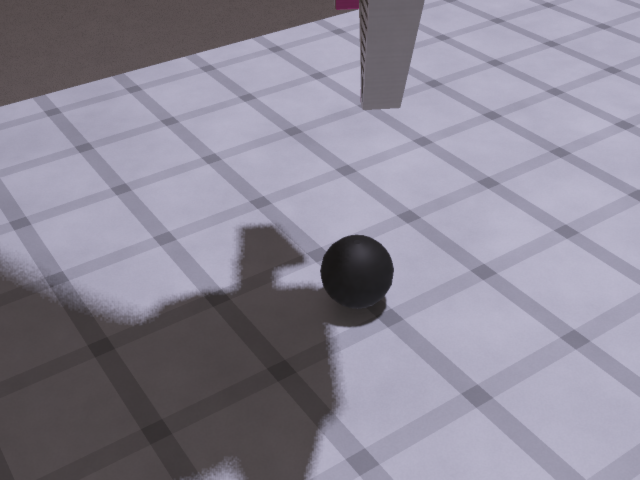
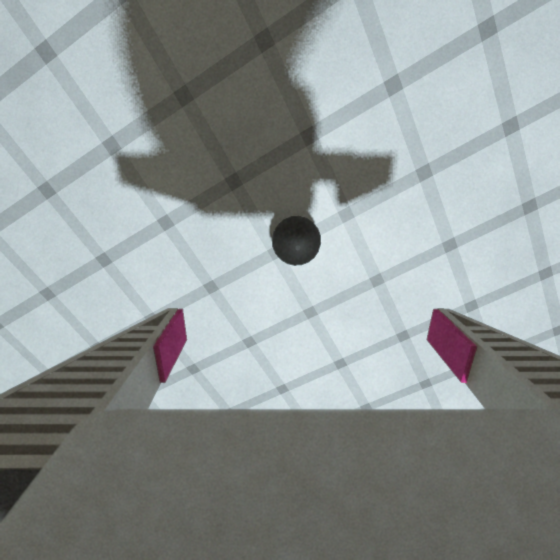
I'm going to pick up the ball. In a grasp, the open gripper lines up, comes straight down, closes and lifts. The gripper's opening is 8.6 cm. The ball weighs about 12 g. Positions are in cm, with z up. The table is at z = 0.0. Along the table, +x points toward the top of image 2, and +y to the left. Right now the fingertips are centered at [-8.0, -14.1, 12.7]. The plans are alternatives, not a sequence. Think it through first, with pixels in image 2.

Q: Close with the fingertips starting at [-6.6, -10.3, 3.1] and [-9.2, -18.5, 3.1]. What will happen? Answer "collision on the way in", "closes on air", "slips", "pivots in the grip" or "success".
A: Open fingertips: [235, 226] and [360, 265]
Their height above the table: 3.1 cm
Way in: clear.
The fingers overlap it by 0.3 cm from their tips.
They meet a corner or a slope.
That's too steep for friction to hold.
Answer: slips

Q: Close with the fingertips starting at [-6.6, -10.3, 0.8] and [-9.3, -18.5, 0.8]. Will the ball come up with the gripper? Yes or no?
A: Open fingertips: [239, 220] and [353, 256]
Their height above the table: 0.8 cm
Way in: clear.
The fingers overlap it by 2.6 cm from their tips.
Width at the pads: 3.3 cm
Once gripped, the pads press on it head-on.
Weight: about 12 g
Center of mass: [296, 241], 0.0 cm horizontally from the middle of where it's gripped
The pads can hold that.
Answer: Yes

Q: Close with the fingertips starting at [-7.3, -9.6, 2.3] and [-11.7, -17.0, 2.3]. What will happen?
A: Open fingertips: [226, 235] and [334, 294]
Their height above the table: 2.3 cm
Way in: clear.
The fingers overlap it by 0.5 cm from their tips.
They meet a corner or a slope.
That's too steep for friction to hold.
Answer: It slips out as the fingers close.

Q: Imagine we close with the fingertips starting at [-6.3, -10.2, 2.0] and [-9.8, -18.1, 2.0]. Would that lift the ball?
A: Open fingertips: [236, 218] and [350, 268]
Their height above the table: 2.0 cm
Way in: clear.
The fingers overlap it by 1.4 cm from their tips.
Width at the pads: 3.2 cm
Once gripped, the pads press on it about 10° from head-on.
Weight: about 12 g
Center of mass: [296, 241], 0.2 cm horizontally from the middle of where it's gripped
The pads can hold that.
Answer: Yes.

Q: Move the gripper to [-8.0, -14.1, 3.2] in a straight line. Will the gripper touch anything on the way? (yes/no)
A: Path of the gripper's tip: [307, 324] to [294, 249]
Height above the table: 12.7 cm to 3.2 cm
Nothing is in the way.
Answer: no

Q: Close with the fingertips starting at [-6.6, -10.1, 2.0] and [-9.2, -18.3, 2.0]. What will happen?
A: Open fingertips: [234, 222] and [354, 260]
Their height above the table: 2.0 cm
Way in: clear.
The fingers overlap it by 1.4 cm from their tips.
Width at the pads: 3.2 cm
Once gripped, the pads press on it about 10° from head-on.
Weight: about 12 g
Center of mass: [296, 241], 0.0 cm horizontally from the middle of where it's gripped
The pads can hold that.
Answer: It's held firmly, and lifts cleanly.
